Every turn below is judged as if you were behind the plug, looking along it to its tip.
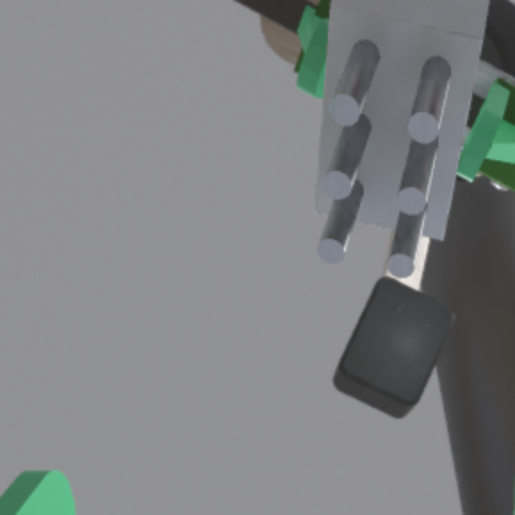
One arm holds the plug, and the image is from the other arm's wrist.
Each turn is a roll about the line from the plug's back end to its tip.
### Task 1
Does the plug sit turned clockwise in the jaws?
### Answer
yes
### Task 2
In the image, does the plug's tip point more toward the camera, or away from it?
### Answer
toward
